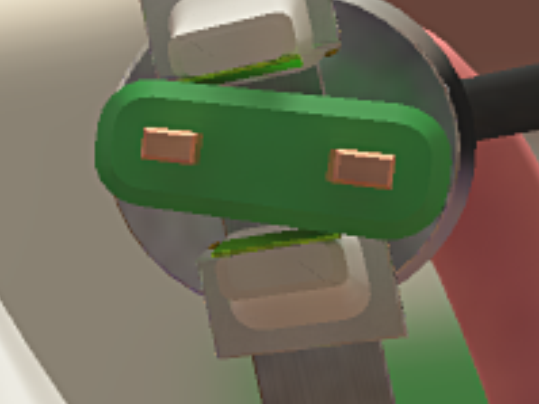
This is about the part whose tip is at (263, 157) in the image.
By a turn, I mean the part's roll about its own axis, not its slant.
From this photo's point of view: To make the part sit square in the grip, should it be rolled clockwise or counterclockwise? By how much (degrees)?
Counterclockwise, 19 degrees

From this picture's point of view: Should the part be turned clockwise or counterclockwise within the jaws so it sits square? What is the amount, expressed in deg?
Counterclockwise, 19 degrees

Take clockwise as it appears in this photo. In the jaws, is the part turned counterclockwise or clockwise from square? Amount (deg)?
Clockwise, 19 degrees
